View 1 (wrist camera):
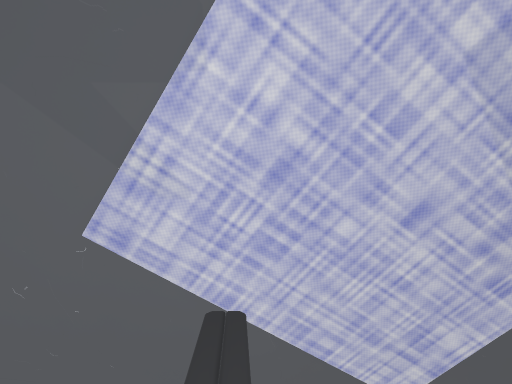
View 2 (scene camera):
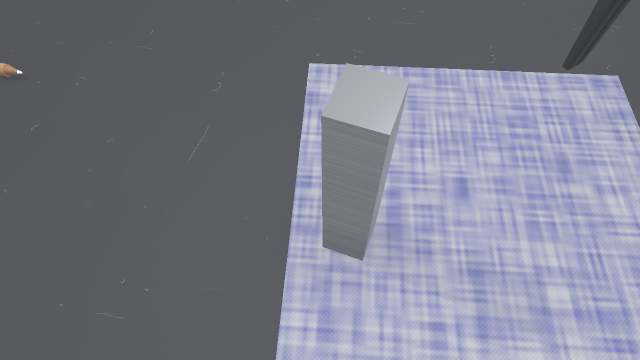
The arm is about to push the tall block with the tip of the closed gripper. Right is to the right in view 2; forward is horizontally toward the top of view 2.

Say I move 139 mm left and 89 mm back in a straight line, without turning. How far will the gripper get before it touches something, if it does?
About 124 mm
